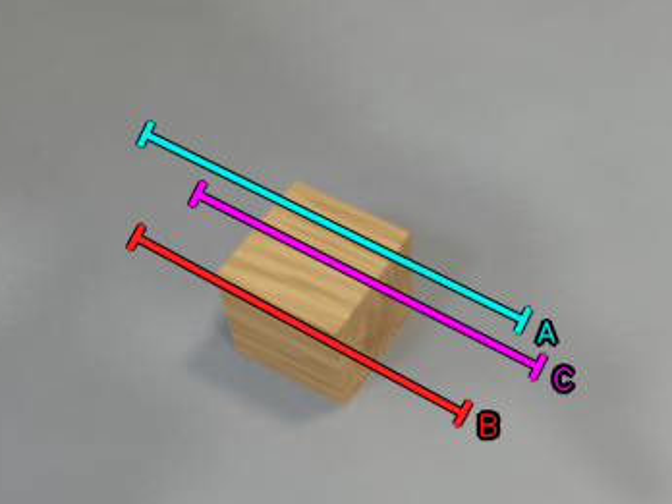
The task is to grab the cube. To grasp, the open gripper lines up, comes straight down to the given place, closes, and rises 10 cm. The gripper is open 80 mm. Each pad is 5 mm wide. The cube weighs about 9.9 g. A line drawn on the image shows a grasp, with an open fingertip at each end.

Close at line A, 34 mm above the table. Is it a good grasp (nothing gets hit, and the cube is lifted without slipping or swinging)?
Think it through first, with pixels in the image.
Open fingertips: (145, 134) and (523, 320)
Way in: clear.
Between the pads: nothing. They close 9 mm short of it.
Answer: No
